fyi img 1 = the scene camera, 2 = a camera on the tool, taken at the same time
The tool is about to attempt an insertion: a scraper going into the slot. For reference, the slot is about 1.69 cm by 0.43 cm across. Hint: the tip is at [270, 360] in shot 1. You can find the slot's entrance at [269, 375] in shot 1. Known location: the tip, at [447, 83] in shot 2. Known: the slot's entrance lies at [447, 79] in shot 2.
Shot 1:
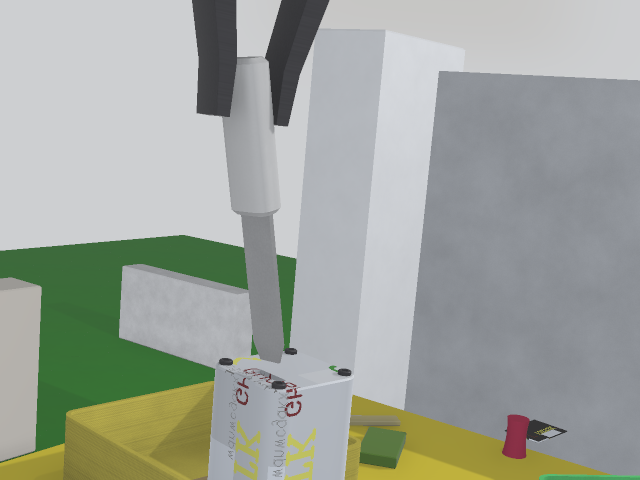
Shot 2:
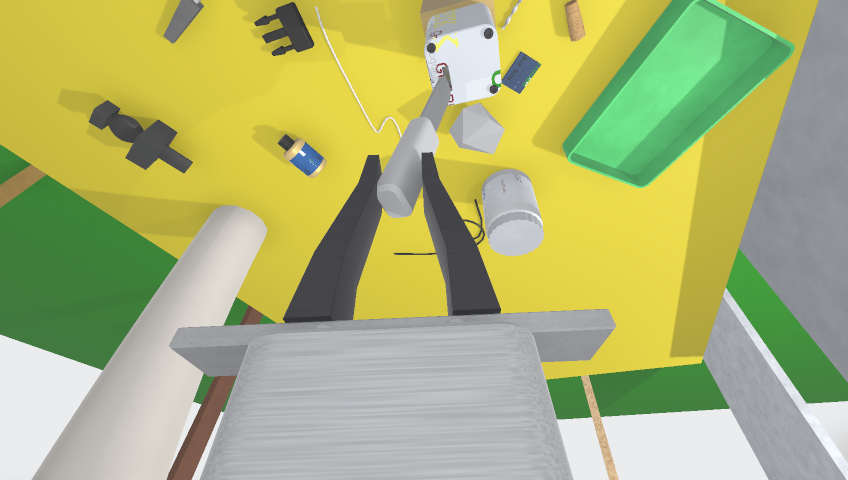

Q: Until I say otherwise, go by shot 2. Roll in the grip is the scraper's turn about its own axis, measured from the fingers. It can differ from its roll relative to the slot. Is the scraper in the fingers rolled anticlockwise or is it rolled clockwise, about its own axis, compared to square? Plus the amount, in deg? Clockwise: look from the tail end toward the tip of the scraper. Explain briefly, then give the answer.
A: Across its tip, its midline runs from [444, 75] to [449, 90]
Square in the fingers, that would run from [447, 75] to [447, 90]
So it's rolled about 23° anticlockwise
Answer: 23° anticlockwise
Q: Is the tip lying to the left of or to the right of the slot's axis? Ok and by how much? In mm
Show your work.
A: Tip at [447, 83], slot at [447, 79]
Gap along the axis ≈ 6.2 mm
Pushed straight in, it lands at [447, 79]
Its miss has a component of 0.0 px to the right
Scale that way ≈ 1.46 px/mm
Offset = 0.0 / 1.46 = 0.0 mm
Answer: 0.0 mm
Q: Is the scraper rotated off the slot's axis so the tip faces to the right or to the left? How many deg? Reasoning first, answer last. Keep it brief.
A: Tip at [447, 83]
50 mm back along its center line: [430, 120]
If it were straight, that would be at [447, 119]
The difference has a component of 17.1 px to the left
At about 1.75 px/mm, that's 17.1 / 1.75 = 9.8 mm
Its tail end leans asin(9.8 / 50) = 11° that way, so its tip points to the right
Answer: 11° right
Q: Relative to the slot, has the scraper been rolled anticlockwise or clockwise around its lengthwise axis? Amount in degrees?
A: 11° anticlockwise
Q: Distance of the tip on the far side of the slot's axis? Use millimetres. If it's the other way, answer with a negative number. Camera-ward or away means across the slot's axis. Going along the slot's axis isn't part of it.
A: +0.1
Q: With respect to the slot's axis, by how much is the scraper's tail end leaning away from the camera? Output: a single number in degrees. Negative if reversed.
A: +1
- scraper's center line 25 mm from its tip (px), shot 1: [265, 303]
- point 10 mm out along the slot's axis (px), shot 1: [270, 352]
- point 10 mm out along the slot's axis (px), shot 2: [447, 85]
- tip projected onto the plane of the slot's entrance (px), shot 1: [269, 375]
